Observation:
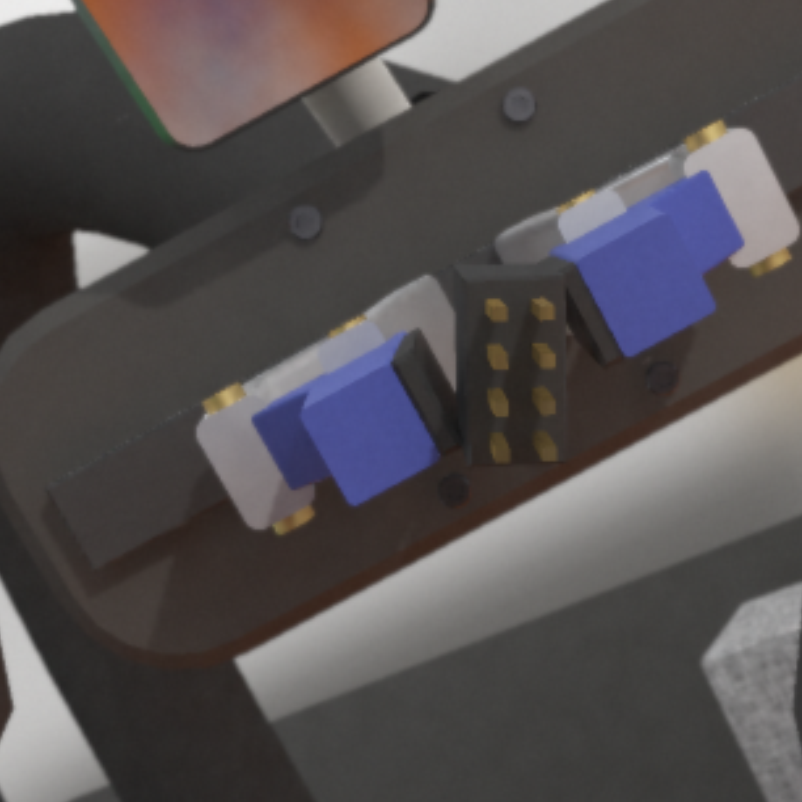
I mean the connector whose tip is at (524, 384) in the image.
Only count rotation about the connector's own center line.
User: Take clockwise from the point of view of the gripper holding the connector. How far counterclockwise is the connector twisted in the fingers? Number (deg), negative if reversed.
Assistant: 27

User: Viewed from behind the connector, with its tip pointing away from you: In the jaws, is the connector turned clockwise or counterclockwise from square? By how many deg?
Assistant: counterclockwise, 27 degrees

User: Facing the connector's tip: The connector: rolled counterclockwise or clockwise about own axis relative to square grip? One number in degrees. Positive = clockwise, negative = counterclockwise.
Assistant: 27

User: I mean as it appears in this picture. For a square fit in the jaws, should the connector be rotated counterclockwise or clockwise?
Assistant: counterclockwise
